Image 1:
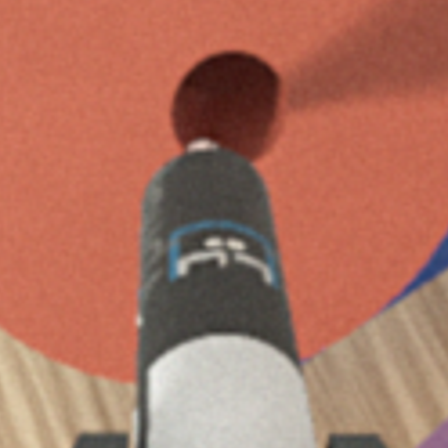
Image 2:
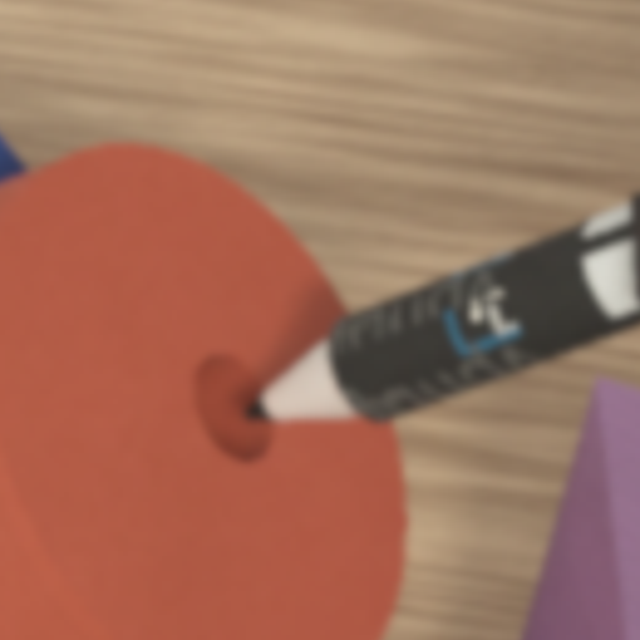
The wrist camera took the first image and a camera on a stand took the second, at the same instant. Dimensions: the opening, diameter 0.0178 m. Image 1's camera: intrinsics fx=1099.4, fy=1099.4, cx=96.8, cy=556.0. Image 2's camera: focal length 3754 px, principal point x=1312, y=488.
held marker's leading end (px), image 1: x=200, y=145
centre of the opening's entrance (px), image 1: x=229, y=112
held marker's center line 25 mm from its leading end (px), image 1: x=205, y=215
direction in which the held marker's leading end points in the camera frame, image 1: [0.04, -0.66, 0.75]
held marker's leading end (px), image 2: x=246, y=415
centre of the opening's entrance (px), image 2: x=233, y=407
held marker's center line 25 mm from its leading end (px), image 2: x=372, y=366
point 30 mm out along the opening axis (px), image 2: x=383, y=349
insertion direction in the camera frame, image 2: [-0.88, 0.29, 0.39]
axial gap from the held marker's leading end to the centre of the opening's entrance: 0.54 cm
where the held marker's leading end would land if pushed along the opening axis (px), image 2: x=219, y=425
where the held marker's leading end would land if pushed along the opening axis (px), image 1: x=199, y=131

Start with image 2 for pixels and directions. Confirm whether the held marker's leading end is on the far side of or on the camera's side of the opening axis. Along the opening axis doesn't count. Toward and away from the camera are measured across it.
camera's side
